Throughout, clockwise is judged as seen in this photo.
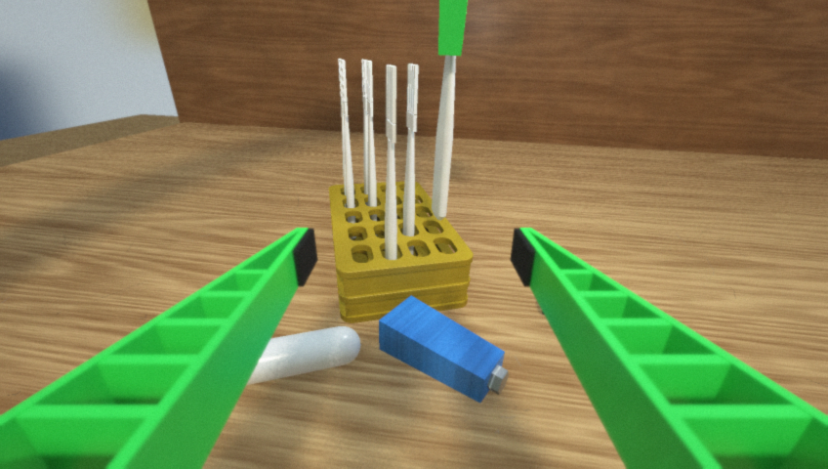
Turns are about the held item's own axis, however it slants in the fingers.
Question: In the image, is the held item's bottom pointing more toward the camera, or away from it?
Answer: Away
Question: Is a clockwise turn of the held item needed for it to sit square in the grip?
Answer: Yes
